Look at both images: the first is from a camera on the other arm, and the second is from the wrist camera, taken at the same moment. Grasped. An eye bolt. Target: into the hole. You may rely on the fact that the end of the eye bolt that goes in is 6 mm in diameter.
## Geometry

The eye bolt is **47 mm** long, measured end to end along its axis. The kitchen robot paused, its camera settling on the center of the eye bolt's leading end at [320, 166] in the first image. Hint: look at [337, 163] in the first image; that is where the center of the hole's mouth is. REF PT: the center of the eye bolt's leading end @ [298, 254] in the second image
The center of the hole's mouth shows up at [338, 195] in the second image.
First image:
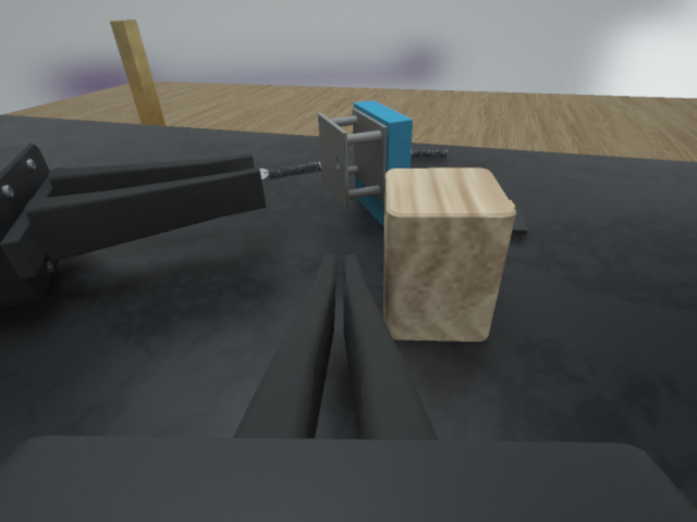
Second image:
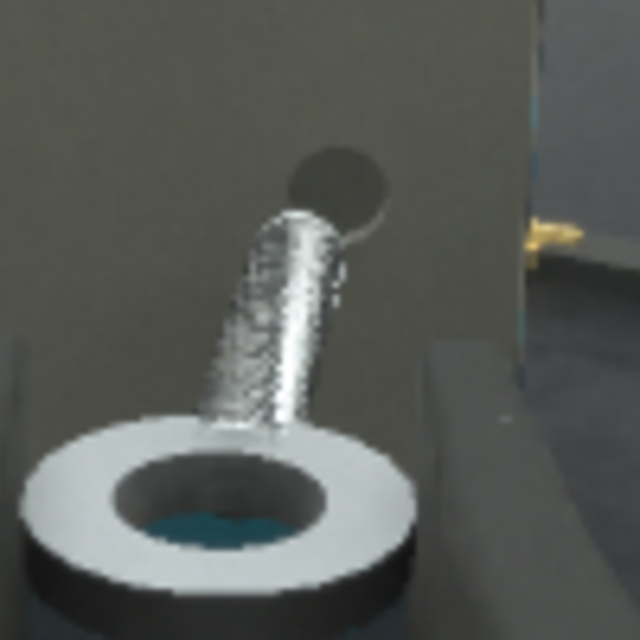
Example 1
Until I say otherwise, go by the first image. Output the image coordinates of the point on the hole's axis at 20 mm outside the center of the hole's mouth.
[301, 168]
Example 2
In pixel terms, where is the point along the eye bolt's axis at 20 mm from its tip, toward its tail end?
[283, 172]
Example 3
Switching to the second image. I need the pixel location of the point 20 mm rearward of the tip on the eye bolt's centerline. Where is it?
[260, 387]
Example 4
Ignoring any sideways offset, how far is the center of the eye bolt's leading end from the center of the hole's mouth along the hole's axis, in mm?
9.0 mm
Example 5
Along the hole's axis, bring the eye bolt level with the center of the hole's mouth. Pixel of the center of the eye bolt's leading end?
[295, 211]
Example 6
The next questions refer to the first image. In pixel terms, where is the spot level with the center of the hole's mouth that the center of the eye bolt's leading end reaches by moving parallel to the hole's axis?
[335, 163]
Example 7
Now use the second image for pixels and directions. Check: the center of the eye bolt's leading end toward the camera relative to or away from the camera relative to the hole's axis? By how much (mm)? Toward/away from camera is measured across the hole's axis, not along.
Away, 0.9 mm
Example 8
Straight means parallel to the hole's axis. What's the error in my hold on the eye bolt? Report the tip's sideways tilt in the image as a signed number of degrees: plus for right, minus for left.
7°
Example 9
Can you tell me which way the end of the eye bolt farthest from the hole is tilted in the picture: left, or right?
Left
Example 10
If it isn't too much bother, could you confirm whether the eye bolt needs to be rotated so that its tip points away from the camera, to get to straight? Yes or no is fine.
Yes
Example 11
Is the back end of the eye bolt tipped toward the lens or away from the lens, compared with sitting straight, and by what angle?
Away from the lens, 3°
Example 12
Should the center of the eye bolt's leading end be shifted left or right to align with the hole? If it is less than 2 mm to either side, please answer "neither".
Right
